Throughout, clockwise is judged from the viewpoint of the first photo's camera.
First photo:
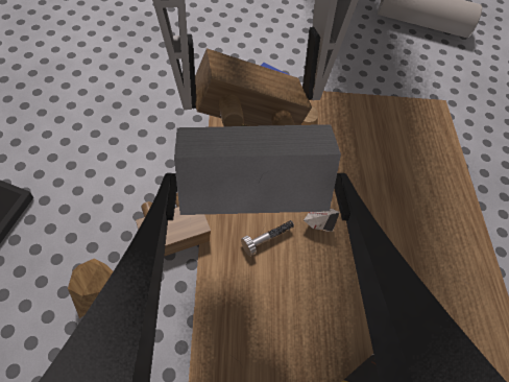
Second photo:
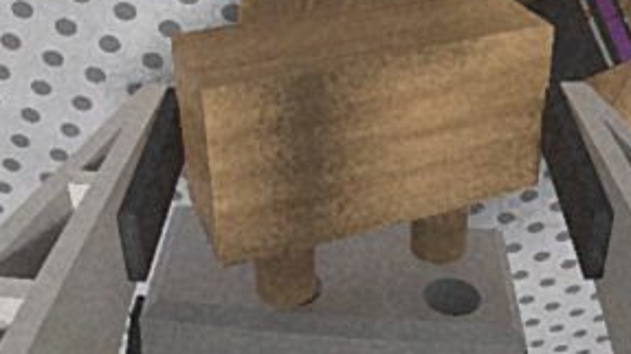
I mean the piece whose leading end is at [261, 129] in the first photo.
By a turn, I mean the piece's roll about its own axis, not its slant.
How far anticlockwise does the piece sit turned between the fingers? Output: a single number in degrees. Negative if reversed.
-23

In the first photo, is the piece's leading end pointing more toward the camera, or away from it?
toward
